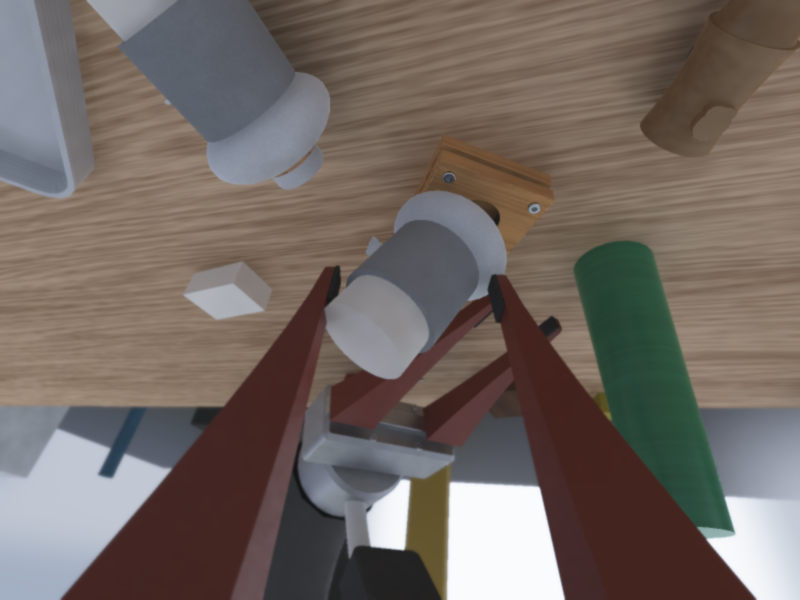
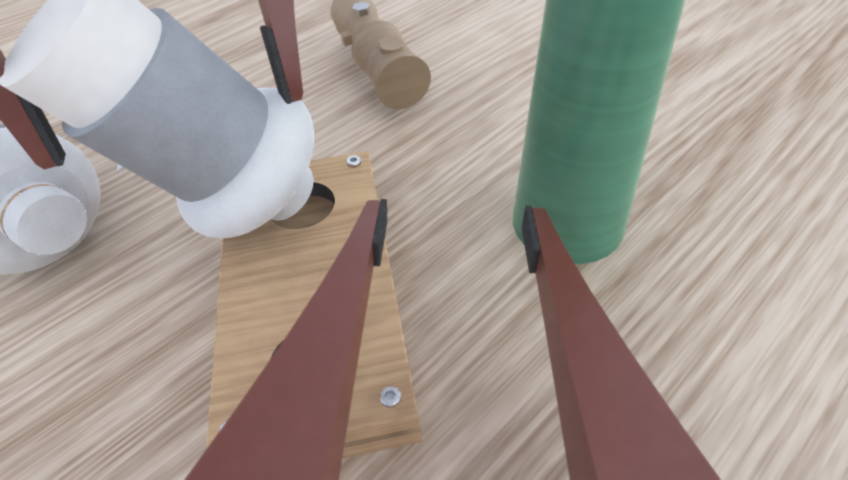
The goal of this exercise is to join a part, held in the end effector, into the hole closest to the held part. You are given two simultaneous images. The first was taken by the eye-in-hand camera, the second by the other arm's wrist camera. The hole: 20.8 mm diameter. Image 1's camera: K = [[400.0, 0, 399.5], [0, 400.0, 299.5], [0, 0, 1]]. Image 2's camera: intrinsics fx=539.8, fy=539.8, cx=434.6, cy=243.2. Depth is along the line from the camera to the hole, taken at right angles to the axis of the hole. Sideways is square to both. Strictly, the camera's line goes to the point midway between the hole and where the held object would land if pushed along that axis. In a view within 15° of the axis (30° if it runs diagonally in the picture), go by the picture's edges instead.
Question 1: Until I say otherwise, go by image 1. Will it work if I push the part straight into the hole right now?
No. Swing the part's tail end 27.7 degrees to the right and 9.8 degrees further from the camera, pivoting on its tip. Move the part 2 mm to the right and 2 mm further from the camera. Then push it straight in.
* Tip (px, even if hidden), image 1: [469, 224]
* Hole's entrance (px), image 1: [474, 219]
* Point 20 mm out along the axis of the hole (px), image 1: [474, 255]
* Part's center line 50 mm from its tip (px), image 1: [399, 301]
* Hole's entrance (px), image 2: [301, 204]
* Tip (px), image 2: [289, 192]
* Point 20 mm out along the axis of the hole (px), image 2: [285, 154]
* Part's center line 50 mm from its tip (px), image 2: [140, 89]
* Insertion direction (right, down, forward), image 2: [0.05, 0.65, 0.76]
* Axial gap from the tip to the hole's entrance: 5 mm
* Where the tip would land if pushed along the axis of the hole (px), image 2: [293, 203]
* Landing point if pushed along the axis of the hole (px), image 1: [469, 216]
